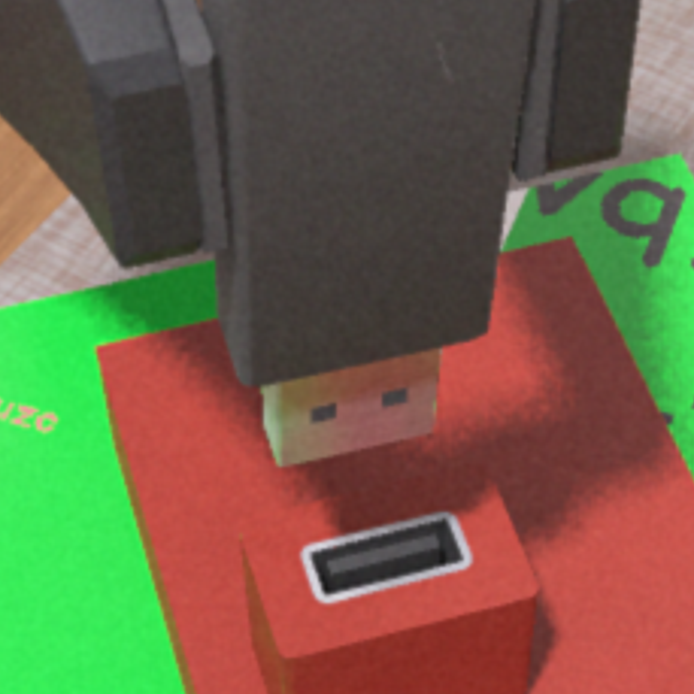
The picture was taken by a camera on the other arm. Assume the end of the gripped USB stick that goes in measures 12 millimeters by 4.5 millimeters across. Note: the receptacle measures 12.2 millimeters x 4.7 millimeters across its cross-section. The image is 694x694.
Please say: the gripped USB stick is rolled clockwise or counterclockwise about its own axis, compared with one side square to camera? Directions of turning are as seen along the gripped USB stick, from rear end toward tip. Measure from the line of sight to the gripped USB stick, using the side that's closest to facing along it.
Counterclockwise
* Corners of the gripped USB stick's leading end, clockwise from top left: (262,421), (416,387), (434,434), (278,469)
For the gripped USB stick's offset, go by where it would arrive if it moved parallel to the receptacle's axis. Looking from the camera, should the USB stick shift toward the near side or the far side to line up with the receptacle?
Far side
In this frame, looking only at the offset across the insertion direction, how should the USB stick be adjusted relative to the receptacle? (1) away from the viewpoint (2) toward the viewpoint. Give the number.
1
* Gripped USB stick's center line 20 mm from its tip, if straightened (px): (342,234)
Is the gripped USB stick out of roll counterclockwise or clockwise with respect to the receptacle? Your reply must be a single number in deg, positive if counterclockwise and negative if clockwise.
0
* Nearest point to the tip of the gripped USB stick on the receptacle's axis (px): (386,400)
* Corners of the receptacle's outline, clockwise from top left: (308,552), (447,518), (464,561), (324,597)
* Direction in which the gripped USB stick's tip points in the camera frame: [-0.01, 0.51, 0.86]
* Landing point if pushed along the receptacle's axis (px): (352,583)
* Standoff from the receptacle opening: 20.3 mm
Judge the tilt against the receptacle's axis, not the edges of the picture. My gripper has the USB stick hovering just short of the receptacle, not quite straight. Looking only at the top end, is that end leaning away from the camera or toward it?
Toward the camera.
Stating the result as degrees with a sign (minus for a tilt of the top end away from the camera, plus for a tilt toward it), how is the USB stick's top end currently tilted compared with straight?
+3°
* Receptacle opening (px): (386,557)
